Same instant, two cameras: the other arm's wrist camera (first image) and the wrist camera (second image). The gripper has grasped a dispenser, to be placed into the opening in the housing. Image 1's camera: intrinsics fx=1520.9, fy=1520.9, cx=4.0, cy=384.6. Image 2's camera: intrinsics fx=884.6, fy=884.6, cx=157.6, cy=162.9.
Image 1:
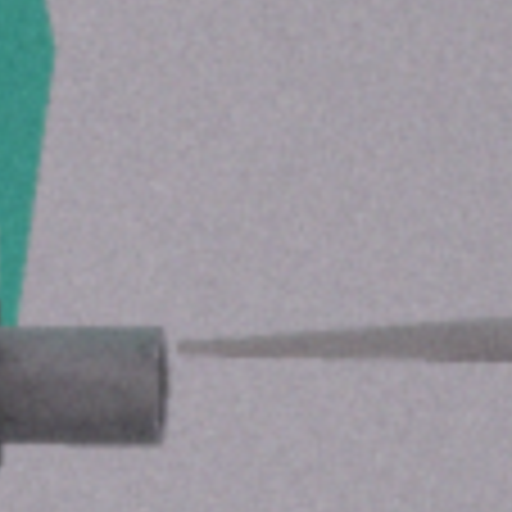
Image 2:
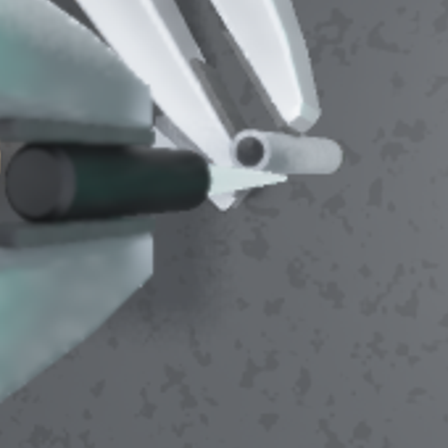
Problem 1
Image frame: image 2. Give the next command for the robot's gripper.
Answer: Swing the dispenser's back end 2 degrees further from the camera, pivoting on its tip. Shift the dispenser 5.1 mm toward the top of the picture and 7.6 mm further from the camera. Then guide it straight in.
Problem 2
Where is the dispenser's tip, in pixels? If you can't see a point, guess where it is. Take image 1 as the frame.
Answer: (178, 348)
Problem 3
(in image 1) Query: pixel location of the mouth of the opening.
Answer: (161, 386)
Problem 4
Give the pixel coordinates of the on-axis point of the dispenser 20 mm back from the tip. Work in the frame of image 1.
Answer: (437, 341)
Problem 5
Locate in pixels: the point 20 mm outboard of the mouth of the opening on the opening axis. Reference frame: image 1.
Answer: (440, 390)
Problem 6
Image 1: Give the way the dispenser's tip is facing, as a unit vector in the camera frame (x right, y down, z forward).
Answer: [-0.98, 0.02, 0.21]
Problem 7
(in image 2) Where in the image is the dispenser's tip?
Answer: (284, 178)
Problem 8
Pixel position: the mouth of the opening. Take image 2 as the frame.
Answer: (249, 151)
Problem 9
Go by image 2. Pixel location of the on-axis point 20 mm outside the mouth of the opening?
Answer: (208, 149)
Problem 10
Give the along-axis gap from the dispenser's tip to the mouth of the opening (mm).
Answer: 0.2 mm
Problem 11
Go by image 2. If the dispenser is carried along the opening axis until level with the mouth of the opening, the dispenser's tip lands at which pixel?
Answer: (284, 178)
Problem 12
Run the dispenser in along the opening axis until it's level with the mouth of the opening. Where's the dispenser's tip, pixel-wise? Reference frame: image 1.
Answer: (176, 348)
